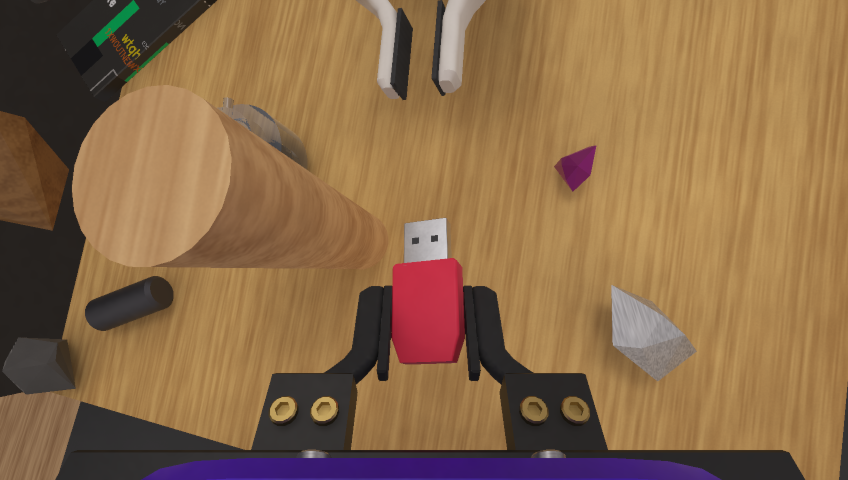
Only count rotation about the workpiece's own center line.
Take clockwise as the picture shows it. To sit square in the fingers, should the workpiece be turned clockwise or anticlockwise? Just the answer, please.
Clockwise
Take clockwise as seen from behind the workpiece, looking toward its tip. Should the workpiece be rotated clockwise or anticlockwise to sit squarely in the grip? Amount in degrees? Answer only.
Clockwise, 18°
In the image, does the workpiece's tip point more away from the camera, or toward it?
Away
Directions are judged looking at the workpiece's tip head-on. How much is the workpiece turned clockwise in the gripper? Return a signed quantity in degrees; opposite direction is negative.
18
